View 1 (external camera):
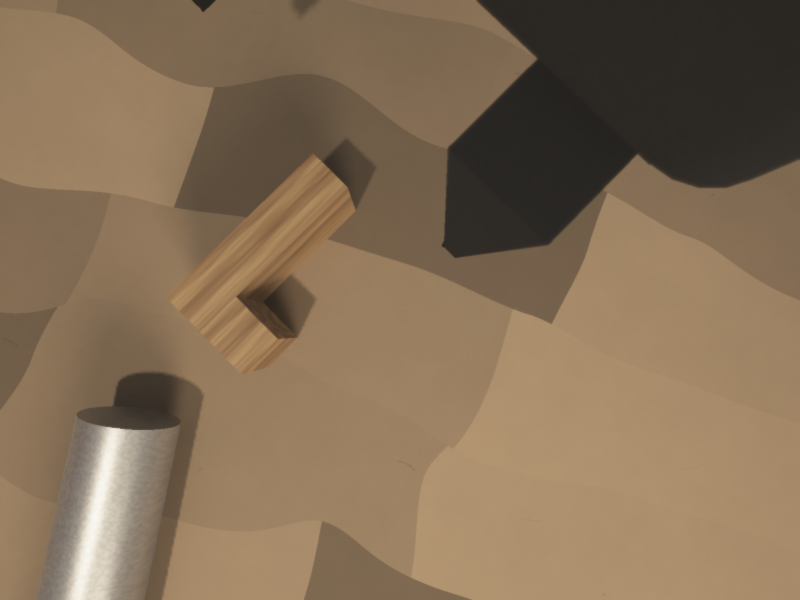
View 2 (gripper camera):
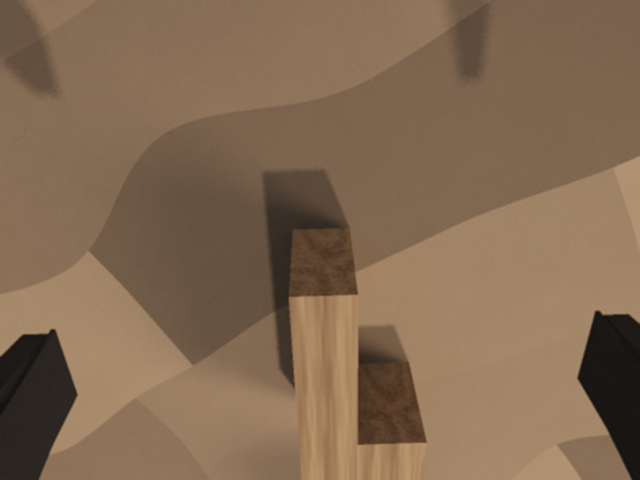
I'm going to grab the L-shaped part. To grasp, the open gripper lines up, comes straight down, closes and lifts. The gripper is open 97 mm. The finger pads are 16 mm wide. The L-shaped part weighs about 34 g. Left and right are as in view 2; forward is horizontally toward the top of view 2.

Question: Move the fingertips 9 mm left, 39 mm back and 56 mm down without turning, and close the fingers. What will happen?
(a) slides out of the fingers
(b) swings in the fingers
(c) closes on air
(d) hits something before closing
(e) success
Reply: e
